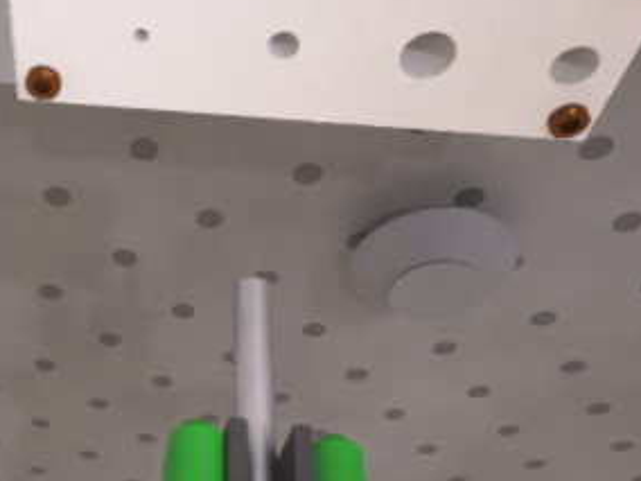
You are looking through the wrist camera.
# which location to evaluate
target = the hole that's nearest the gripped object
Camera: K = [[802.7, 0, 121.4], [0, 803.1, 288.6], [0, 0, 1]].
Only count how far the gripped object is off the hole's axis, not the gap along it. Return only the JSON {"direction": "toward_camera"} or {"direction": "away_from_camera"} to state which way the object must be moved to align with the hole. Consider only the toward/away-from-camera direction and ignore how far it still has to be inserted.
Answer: {"direction": "toward_camera"}

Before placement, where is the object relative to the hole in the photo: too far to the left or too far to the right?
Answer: It's too far to the left.

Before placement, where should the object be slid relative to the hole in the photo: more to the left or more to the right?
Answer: It should be slid more to the right.

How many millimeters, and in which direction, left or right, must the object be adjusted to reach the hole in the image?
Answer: 6 mm, right

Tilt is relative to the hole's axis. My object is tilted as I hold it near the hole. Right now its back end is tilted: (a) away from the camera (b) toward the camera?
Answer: a
